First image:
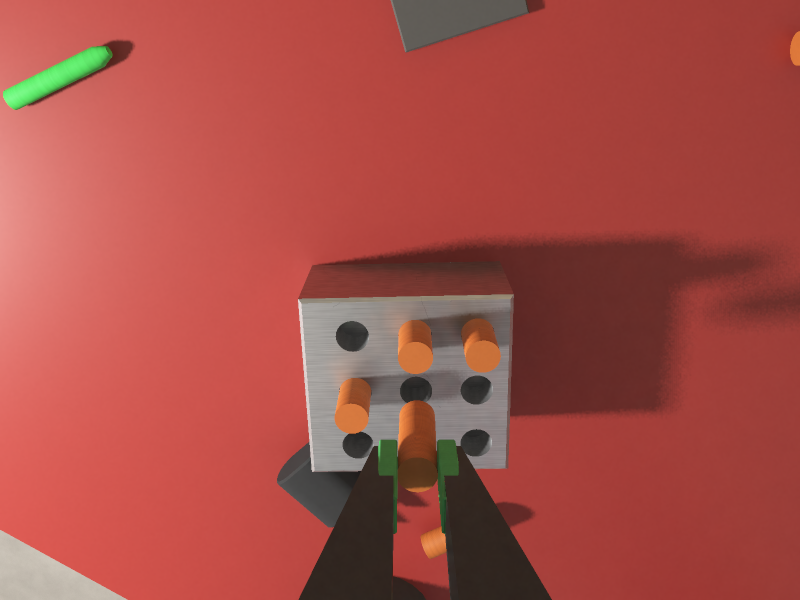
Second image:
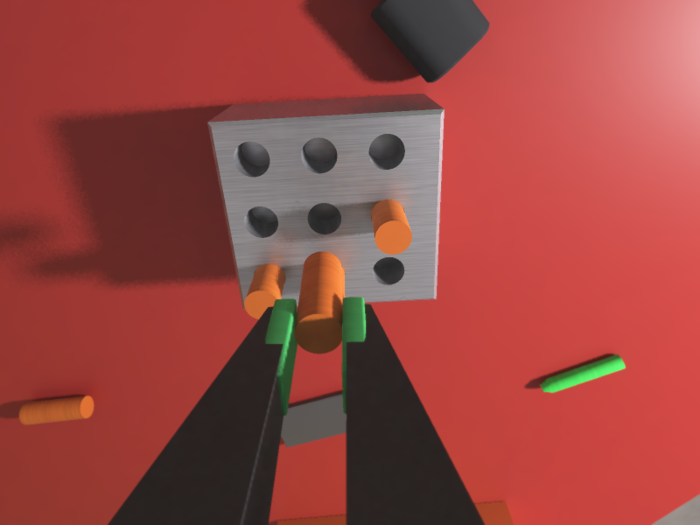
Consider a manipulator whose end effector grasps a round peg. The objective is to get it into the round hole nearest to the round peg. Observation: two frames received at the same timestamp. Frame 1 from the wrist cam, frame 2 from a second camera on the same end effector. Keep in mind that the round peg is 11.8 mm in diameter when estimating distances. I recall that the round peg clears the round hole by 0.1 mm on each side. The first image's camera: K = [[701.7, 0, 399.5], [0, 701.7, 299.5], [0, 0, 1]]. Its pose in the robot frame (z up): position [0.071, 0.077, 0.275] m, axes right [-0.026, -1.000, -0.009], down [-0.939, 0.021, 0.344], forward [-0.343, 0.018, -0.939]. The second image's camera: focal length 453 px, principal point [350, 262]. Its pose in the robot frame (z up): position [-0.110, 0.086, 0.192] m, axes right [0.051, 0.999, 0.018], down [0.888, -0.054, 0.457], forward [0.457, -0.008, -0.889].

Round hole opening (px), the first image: [416, 391]
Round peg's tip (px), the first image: [417, 416]
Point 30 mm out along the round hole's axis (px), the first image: [417, 433]
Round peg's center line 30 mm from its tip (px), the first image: [417, 467]
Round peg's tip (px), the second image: [322, 268]
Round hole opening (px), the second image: [324, 218]
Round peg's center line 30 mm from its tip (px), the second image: [319, 325]
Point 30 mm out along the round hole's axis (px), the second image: [321, 256]
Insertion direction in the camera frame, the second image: [-0.02, -0.46, 0.89]
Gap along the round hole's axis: 28 mm
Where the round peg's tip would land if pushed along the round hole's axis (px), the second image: [325, 232]
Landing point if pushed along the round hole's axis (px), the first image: [416, 378]
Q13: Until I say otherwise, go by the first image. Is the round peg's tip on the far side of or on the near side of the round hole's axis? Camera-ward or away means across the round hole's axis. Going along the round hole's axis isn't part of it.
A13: Near side
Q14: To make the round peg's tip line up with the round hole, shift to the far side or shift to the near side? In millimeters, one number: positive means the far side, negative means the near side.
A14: 5
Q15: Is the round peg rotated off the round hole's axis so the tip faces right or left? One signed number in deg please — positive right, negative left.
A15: 1
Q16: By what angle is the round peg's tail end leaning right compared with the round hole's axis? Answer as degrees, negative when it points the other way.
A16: -1
